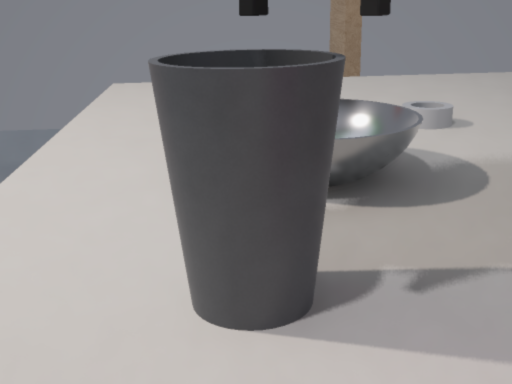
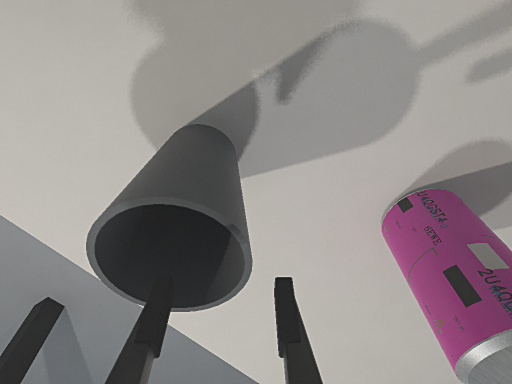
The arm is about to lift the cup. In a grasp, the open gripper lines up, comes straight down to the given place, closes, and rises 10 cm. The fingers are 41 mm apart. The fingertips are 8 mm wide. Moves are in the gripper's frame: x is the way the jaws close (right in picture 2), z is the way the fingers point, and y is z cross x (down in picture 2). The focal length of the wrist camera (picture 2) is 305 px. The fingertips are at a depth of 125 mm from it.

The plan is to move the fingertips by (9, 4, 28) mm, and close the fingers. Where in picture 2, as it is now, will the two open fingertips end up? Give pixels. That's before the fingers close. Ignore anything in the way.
(204, 243) and (287, 243)

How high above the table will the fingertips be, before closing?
89 mm

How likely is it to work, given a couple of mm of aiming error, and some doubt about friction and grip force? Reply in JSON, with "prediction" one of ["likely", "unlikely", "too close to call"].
{"prediction": "likely"}

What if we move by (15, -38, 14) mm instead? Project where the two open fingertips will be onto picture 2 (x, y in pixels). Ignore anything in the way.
(208, 188) and (317, 188)

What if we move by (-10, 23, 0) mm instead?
(157, 318) and (248, 318)

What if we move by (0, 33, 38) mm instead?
(195, 268) and (267, 268)

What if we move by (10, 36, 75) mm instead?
(219, 230) and (279, 230)

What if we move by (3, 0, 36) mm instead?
(193, 227) and (274, 227)

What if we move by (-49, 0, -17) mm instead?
(27, 323) and (143, 322)

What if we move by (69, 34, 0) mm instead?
(330, 331) and (415, 330)
